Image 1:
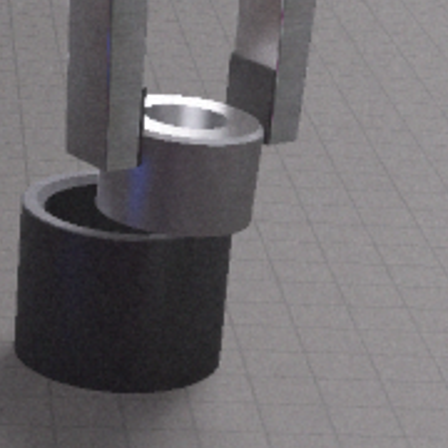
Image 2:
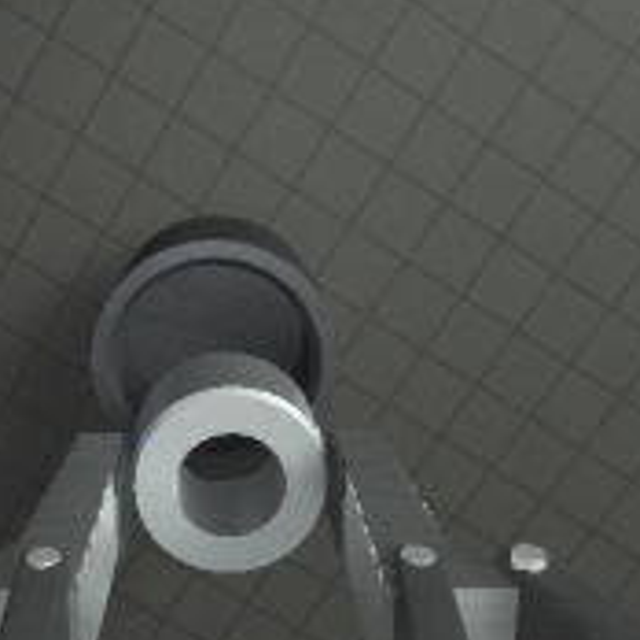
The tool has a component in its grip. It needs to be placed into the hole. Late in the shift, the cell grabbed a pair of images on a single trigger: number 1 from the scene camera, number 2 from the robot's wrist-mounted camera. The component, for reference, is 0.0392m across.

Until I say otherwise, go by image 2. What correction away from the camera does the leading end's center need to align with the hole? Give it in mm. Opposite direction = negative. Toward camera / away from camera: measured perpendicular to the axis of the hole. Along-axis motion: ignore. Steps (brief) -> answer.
Image 2: leading end at [225, 438], hole at [214, 364]
Image 1: leading end at [173, 210], hole at [127, 203]
Let g be the gap along the axis, d the offset away from image 2's camera, and s the offset to the right in image 2
s ≈ 2.7 mm
In image 2 it looks 16.0 mm out along the axis: 0.28 g + 0.96 d - 0.02 s = 16.0
In image 1 it looks -1.0 mm out along the axis: 0.95 g - 0.26 d + 0.19 s = -1.0
Solving: g = 2.8 mm, d = 15.9 mm
Final answer: -15.9
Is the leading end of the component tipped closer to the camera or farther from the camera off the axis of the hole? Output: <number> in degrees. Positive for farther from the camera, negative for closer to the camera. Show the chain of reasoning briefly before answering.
If it were straight, the component would be seen about 21° from end-on
It's seen about 22° from end-on
Its back end leans 22 - 21 = 1° farther from the camera, so its leading end points closer to the camera
Final answer: -1
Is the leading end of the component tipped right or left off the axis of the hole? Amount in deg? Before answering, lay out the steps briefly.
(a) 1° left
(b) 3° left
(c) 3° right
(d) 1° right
Leading end at [225, 438]
20 mm back along its center line: [229, 476]
If it were straight, that would be at [224, 475]
The difference has a component of 4.8 px right
At about 5.07 px/mm, that's 4.8 / 5.07 = 0.9 mm
Its back end leans asin(0.9 / 20) = 3° that way, so its leading end points left
Final answer: b
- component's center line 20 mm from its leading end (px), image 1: [183, 133]
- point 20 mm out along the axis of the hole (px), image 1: [133, 127]
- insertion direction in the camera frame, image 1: [-0.07, 0.89, 0.46]
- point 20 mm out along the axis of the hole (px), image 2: [213, 393]
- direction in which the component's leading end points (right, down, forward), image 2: [-0.04, -0.26, 0.96]
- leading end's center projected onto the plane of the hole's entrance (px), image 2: [225, 434]
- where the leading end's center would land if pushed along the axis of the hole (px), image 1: [172, 220]
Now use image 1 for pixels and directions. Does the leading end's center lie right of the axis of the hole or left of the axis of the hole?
right
